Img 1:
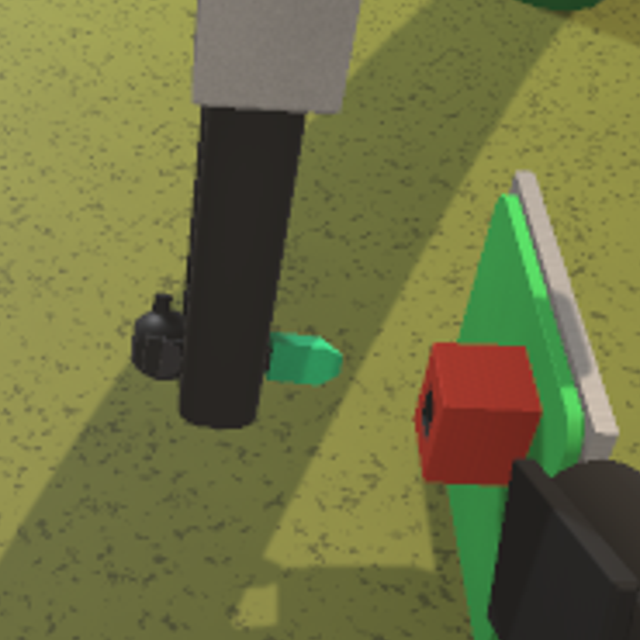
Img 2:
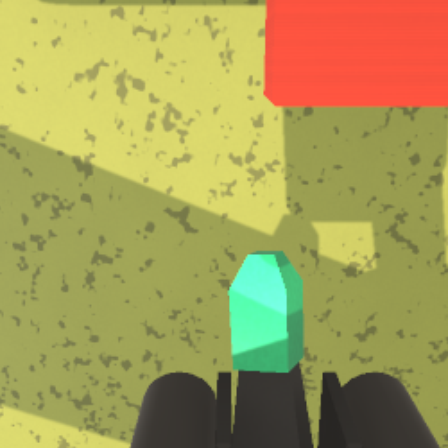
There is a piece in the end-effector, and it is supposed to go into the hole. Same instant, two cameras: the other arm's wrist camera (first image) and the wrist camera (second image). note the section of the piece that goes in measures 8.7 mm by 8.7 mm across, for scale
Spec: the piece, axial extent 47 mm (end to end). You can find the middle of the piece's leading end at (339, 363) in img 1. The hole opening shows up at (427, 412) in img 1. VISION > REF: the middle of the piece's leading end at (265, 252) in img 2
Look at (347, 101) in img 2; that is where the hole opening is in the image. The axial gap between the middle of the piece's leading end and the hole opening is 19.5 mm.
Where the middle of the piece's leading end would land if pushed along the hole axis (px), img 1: (426, 367)

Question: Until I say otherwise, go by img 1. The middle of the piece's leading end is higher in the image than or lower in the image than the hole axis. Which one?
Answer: Higher

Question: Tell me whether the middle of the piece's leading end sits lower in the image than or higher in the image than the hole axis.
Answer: Higher

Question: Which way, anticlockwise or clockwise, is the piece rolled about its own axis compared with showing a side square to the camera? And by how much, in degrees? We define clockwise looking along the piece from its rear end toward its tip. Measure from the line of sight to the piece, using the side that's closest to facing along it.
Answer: Can't tell exactly from this view: probably between 30 deg clockwise and 12 deg anticlockwise. A closer look or another angle would help.

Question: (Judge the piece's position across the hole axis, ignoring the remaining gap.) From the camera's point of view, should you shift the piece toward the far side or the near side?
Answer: The near side
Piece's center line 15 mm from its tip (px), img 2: (268, 352)
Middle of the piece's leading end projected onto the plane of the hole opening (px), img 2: (269, 103)

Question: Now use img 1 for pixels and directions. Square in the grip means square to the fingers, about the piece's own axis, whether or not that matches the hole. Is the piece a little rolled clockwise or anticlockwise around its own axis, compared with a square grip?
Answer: Anticlockwise
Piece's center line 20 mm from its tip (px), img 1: (253, 354)

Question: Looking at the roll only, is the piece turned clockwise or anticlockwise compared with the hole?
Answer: Anticlockwise
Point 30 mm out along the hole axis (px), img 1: (292, 406)
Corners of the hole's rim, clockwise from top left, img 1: (429, 384), (434, 410), (425, 440), (421, 414)

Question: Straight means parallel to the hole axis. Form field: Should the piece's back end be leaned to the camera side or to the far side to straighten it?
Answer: The back end should be leaned 7° to the far side.

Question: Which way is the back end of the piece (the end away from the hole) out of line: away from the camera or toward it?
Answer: Toward it

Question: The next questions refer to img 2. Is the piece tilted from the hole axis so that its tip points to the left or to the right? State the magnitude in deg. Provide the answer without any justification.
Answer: 4 deg left

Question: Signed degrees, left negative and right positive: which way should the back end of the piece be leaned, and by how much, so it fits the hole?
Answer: -4°

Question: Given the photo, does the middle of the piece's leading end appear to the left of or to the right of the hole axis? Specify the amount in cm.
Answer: 1.04 cm left

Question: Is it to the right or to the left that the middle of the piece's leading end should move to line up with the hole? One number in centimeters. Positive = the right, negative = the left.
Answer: 1.04

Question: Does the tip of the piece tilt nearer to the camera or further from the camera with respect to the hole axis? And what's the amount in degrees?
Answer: 6 deg further

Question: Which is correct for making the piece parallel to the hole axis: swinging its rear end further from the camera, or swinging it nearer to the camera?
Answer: Further
